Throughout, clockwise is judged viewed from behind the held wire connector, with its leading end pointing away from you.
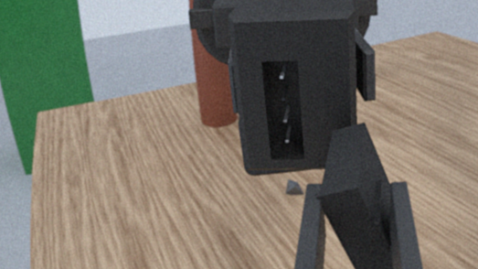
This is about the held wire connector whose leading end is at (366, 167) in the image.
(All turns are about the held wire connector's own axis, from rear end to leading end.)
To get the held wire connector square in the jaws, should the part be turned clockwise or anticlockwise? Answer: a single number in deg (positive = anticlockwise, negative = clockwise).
-19
